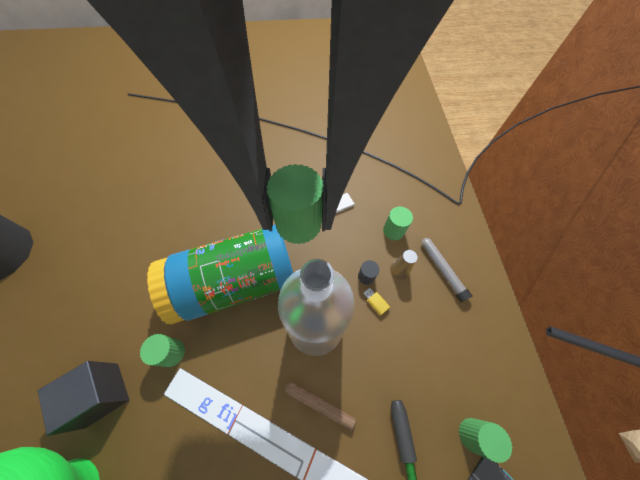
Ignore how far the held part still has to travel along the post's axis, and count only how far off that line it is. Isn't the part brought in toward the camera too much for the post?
No
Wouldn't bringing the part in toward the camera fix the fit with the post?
Yes
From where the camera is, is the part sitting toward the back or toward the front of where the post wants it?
back
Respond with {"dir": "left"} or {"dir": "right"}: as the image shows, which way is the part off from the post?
{"dir": "left"}
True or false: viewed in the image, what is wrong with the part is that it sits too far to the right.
False
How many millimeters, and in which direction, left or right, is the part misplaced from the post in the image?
7.3 mm, left
